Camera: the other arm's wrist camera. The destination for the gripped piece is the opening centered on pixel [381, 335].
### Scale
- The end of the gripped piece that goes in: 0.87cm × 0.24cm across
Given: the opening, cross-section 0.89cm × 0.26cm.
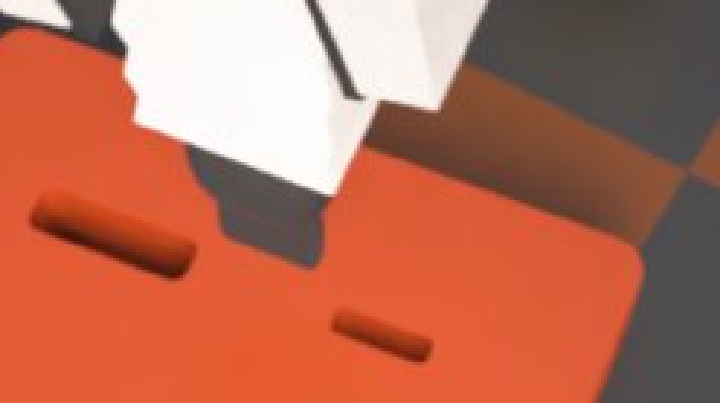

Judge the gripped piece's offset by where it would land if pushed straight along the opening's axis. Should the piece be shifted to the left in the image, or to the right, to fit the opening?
It should be shifted to the right.

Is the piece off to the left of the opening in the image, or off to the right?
It's off to the left.

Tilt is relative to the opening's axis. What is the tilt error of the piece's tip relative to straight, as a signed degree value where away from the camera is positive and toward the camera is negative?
+2°

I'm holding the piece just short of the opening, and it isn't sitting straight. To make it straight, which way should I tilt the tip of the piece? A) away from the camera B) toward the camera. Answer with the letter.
B

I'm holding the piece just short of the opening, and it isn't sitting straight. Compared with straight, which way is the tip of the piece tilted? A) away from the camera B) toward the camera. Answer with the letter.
A

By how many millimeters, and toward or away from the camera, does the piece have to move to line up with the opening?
4.4 mm toward the camera.

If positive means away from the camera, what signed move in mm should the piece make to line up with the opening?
-4.4 mm
